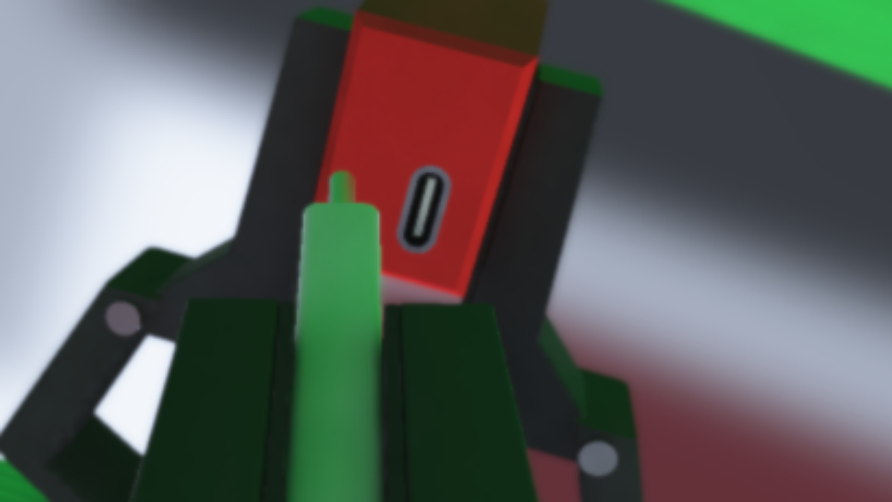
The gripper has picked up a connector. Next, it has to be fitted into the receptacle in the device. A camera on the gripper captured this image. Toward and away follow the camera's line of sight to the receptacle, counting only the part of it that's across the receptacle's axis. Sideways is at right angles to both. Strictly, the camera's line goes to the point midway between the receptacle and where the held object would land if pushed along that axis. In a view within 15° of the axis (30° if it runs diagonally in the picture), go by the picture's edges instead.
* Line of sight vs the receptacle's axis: 22°
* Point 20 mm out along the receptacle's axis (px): (394, 288)
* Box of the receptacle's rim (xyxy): [403, 171, 444, 247]
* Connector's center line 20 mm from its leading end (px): (338, 339)
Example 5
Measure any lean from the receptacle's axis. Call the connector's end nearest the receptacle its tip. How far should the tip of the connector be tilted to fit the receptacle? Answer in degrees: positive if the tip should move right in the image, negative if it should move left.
+15°
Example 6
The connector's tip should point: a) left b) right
b
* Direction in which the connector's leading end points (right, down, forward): [0.05, -0.68, 0.73]
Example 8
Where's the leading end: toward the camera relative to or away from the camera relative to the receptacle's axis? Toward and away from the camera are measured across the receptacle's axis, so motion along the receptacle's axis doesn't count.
Toward
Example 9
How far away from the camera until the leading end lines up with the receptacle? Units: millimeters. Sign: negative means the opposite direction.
1.2
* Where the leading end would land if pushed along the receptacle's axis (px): (361, 169)
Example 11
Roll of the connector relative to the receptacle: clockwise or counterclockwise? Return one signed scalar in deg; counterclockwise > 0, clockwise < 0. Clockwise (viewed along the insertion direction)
10
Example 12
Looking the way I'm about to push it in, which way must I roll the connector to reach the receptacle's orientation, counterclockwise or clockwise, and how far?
Clockwise, 10°.
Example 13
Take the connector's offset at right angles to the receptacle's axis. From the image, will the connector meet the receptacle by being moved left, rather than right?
No
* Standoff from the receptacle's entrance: 10.6 mm
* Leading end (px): (341, 205)
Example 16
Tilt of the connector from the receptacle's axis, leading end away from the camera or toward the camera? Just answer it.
Toward
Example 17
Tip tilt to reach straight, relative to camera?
9° away from the camera.
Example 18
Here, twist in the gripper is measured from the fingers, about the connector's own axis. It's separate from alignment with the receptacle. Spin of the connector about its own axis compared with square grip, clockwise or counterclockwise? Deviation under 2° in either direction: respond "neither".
neither
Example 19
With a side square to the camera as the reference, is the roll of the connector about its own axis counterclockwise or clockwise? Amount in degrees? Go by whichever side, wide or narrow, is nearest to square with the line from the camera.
0°
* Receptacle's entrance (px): (423, 210)
